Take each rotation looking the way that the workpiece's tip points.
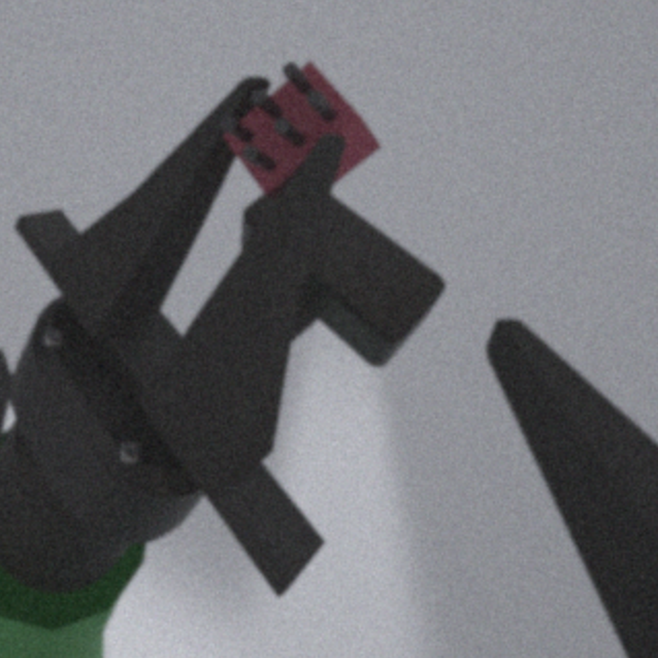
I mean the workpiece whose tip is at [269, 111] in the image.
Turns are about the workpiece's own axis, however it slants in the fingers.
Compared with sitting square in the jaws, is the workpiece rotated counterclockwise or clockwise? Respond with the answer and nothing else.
counterclockwise

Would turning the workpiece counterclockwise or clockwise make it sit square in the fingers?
clockwise
